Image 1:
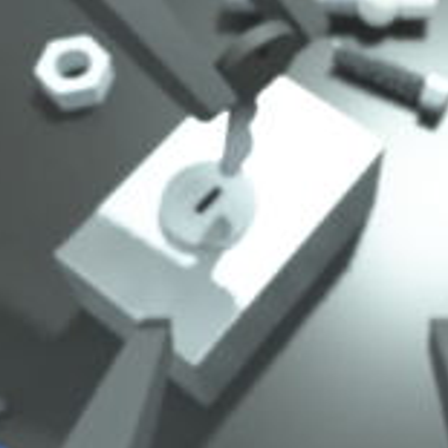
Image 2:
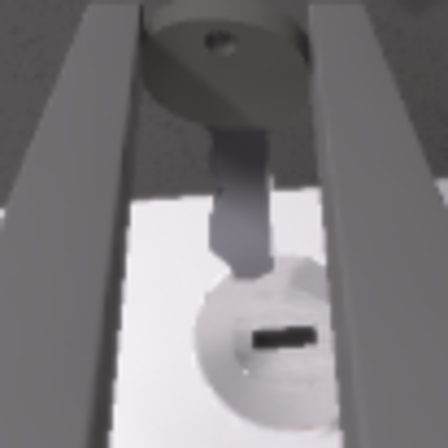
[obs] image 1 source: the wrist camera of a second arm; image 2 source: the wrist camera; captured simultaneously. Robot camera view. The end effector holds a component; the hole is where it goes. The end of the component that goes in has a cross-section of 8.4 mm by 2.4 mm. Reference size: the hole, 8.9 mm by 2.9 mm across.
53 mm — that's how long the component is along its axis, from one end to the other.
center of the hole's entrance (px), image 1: [208, 200]
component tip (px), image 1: [234, 171]
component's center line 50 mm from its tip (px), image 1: [257, 46]
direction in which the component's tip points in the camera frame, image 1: [-0.15, 0.51, 0.85]
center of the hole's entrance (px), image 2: [284, 338]
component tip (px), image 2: [244, 272]
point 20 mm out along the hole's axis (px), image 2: [294, 270]
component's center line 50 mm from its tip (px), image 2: [223, 28]
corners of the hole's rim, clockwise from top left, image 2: [251, 330], [315, 325], [318, 345], [253, 351]
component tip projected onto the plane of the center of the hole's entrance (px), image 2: [240, 310]
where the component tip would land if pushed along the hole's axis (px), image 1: [236, 194]
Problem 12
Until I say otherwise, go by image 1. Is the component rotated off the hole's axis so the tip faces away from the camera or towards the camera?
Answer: away
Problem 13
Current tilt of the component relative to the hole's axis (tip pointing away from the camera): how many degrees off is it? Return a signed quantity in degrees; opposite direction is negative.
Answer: 2
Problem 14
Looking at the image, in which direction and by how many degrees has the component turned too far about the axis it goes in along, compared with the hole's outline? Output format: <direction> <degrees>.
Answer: clockwise 13
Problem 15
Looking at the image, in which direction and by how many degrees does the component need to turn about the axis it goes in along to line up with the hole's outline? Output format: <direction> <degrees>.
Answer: counterclockwise 13
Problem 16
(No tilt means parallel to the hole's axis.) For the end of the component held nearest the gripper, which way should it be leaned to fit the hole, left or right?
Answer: left
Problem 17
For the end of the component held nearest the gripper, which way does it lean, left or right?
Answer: right
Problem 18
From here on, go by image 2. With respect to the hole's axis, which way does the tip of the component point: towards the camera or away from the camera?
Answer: towards
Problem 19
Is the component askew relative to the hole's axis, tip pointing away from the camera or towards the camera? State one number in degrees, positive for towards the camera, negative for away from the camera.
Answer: 5
